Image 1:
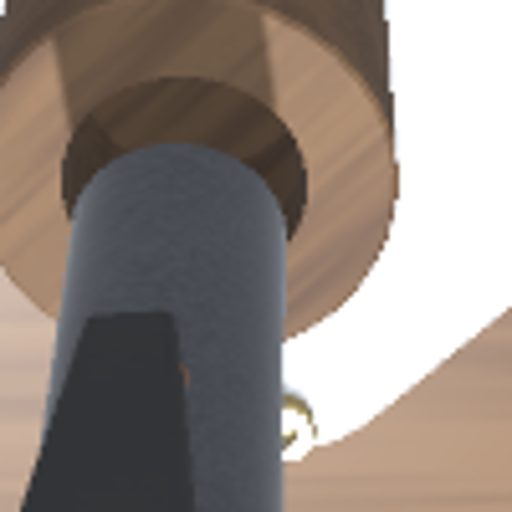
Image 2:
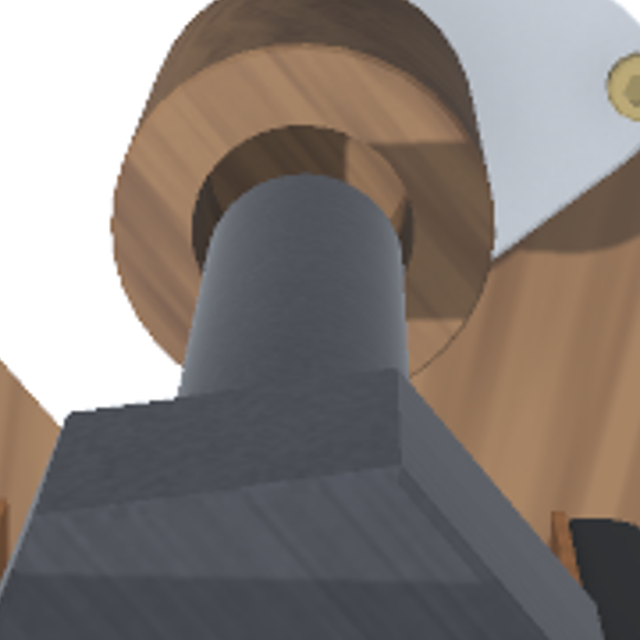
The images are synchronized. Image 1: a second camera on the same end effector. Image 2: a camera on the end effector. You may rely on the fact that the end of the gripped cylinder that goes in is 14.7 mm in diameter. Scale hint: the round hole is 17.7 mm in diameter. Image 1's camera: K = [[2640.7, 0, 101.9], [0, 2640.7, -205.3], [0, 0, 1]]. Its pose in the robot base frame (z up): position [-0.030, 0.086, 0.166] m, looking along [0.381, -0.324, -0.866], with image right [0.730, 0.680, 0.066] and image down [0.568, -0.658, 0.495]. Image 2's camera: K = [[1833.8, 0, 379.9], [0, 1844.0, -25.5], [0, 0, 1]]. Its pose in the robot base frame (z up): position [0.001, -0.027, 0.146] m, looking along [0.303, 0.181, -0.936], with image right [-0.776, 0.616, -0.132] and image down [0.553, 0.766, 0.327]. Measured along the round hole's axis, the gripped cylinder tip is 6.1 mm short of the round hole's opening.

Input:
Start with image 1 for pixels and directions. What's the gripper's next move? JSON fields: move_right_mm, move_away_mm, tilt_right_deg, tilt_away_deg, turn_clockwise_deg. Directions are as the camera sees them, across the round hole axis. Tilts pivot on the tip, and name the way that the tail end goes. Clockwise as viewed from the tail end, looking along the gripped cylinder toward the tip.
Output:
{"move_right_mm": 0.1, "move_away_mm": 0.4, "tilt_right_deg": 0, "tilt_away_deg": 0, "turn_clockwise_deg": 0}
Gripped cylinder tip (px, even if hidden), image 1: (179, 226)
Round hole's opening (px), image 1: (183, 185)
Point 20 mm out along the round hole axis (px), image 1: (172, 347)
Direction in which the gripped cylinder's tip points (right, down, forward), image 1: [0.07, -0.38, 0.92]
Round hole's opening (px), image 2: (303, 232)
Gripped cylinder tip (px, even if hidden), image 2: (305, 260)
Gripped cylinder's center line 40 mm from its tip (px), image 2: (284, 535)
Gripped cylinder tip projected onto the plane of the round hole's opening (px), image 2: (307, 232)
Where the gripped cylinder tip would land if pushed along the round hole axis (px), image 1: (182, 180)
